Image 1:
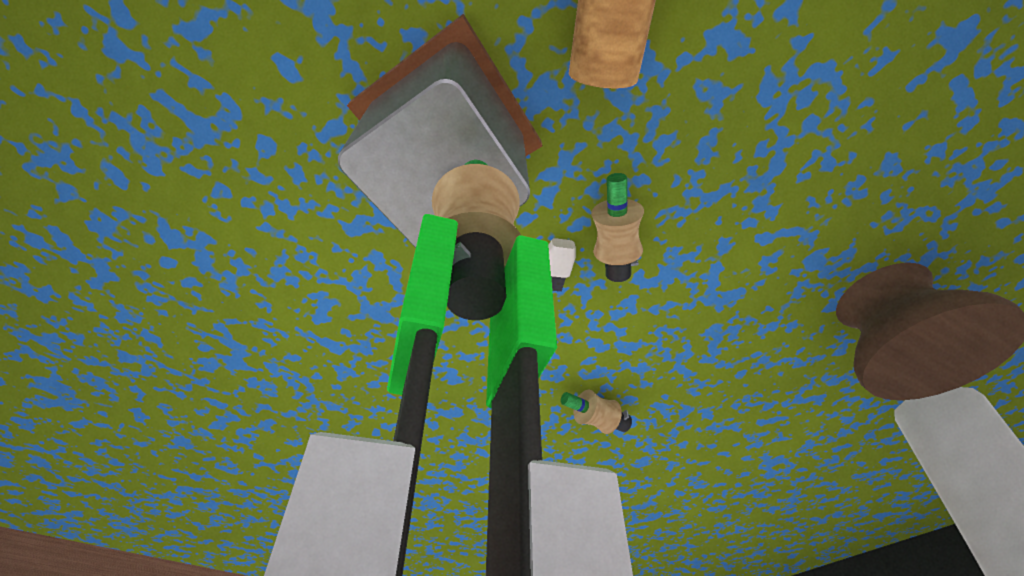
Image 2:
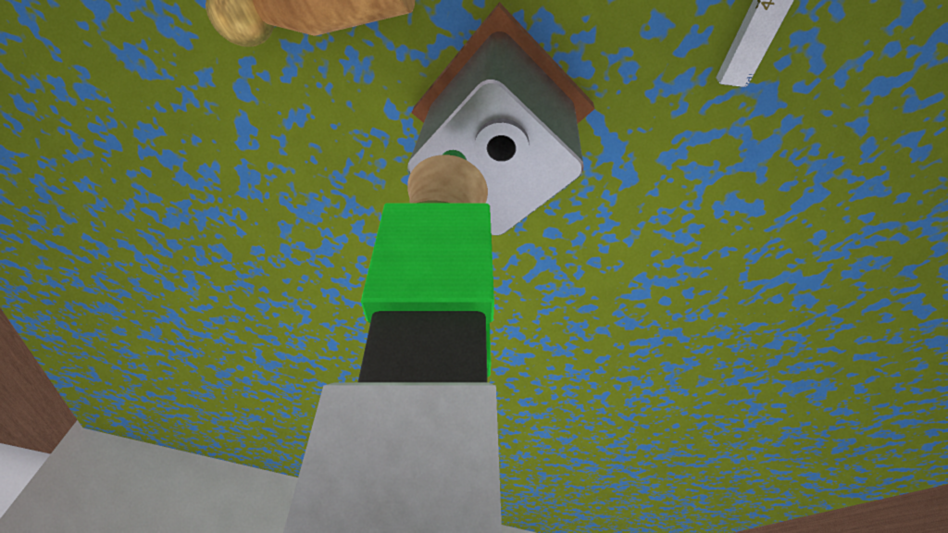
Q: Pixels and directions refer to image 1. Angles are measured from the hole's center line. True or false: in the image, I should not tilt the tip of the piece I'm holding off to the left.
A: True
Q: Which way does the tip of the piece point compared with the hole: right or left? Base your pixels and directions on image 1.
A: Left
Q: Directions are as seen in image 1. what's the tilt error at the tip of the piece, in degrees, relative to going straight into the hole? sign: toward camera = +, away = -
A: +2°
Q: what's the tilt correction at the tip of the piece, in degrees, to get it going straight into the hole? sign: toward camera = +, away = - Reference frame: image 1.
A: -2°
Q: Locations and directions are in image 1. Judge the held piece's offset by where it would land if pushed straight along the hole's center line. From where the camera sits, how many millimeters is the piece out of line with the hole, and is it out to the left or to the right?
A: 2.7 mm, to the right
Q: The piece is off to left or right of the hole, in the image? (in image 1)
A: Right
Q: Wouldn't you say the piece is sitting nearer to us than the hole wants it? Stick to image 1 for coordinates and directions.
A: Yes
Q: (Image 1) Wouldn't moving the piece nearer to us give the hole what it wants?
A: No
